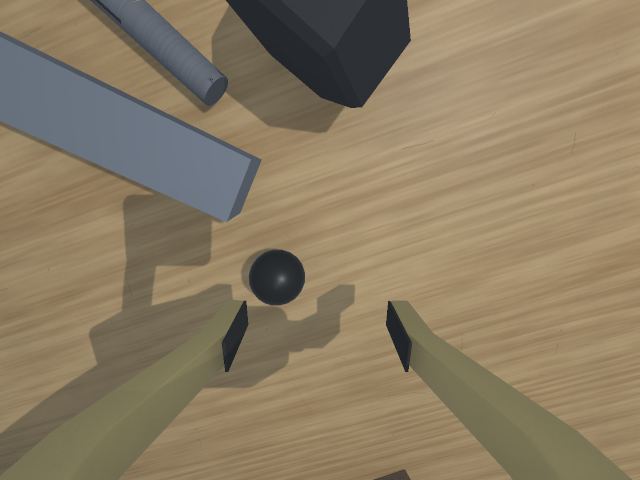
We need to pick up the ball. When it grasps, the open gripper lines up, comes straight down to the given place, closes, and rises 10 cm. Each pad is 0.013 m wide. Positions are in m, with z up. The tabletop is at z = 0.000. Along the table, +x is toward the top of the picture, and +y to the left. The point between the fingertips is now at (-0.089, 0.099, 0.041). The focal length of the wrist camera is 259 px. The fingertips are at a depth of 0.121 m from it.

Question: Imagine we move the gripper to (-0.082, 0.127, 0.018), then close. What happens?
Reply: It's held firmly, and lifts cleanly.

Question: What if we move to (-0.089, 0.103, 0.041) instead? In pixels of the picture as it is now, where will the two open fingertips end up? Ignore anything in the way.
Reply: (238, 312) and (377, 313)

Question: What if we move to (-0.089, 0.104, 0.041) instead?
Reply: (235, 312) and (374, 313)
